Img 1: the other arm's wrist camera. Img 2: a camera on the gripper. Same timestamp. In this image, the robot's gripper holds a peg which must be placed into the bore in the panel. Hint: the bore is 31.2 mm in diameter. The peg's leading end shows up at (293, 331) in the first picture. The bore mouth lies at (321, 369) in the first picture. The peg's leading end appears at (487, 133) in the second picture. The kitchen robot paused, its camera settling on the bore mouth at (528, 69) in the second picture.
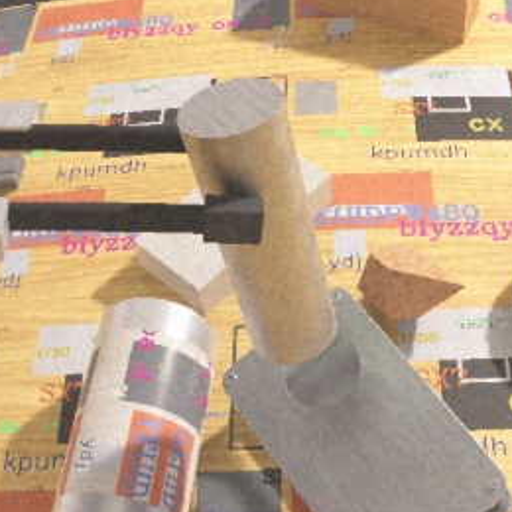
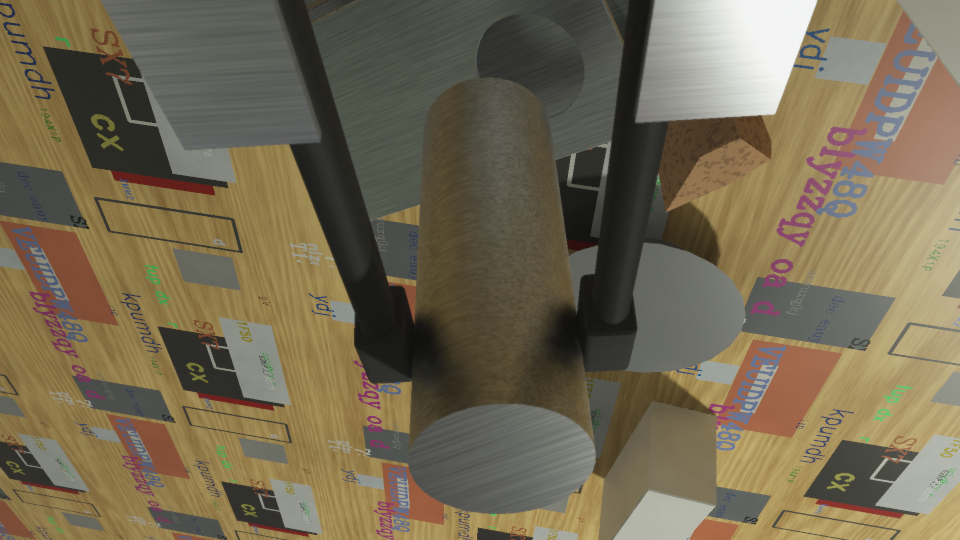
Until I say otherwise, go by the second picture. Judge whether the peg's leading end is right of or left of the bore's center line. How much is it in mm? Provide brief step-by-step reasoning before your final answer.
Tip at (487, 133), bore at (528, 69)
Gap along the axis ≈ 38.7 mm
Pushed straight in, it lands at (528, 69)
Its miss has a component of 0.5 px left
Scale that way ≈ 3.55 px/mm
Offset = 0.5 / 3.55 = 0.1 mm
So: Left, 0.1 mm

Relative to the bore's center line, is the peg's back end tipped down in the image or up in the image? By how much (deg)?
Down, 6 degrees

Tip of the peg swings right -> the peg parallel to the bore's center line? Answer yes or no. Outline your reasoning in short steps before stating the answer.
Tip at (487, 133)
50 mm back along its center line: (493, 275)
If it were straight, that would be at (414, 247)
The difference has a component of 75.7 px right
At about 4.81 px/mm, that's 75.7 / 4.81 = 15.7 mm
Its back end leans asin(15.7 / 50) = 18° that way, so its tip points left
So: Yes
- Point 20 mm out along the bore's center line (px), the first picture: (307, 350)
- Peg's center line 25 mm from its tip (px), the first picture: (279, 281)
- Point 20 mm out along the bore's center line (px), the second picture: (508, 100)
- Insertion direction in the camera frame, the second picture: [0.30, -0.57, 0.76]
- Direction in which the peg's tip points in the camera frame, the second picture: [-0.02, -0.68, 0.73]
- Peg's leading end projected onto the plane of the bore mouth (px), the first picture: (321, 369)
